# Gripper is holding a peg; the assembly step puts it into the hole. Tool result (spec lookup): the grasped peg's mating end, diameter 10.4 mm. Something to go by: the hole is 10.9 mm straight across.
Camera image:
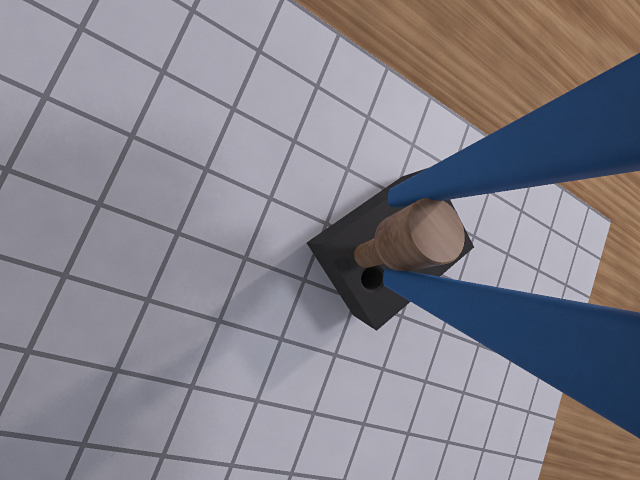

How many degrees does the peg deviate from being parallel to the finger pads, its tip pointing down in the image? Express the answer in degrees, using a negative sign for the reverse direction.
+13
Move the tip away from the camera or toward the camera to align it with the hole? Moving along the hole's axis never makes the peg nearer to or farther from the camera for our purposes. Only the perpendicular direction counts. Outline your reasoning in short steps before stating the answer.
Tip at (364, 256), hole at (373, 278)
Gap along the axis ≈ 4.6 mm
Pushed straight in, it lands at (359, 255)
Its miss has a component of 18.6 px toward the camera
Scale that way ≈ 1.98 px/mm
Offset = 18.6 / 1.98 = 9.4 mm
=> away
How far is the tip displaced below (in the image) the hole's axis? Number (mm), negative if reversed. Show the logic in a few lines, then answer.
Tip at (364, 256), hole at (373, 278)
Gap along the axis ≈ 4.6 mm
Pushed straight in, it lands at (359, 255)
Its miss has a component of 19.4 px up in the image
Scale that way ≈ 2.21 px/mm
Offset = 19.4 / 2.21 = 8.8 mm
=> -8.8
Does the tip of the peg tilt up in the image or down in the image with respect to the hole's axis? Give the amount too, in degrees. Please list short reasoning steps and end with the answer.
Tip at (364, 256)
30 mm back along its center line: (405, 241)
If it were straight, that would be at (406, 263)
The difference has a component of 21.1 px up in the image
At about 3.01 px/mm, that's 21.1 / 3.01 = 7.0 mm
Its tail end leans asin(7.0 / 30) = 13° that way, so its tip points down in the image
=> down, 13 deg
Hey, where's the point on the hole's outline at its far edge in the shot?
(383, 281)
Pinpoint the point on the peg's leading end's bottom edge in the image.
(362, 265)
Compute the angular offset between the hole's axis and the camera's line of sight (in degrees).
30 deg
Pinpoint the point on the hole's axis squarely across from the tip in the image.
(378, 280)
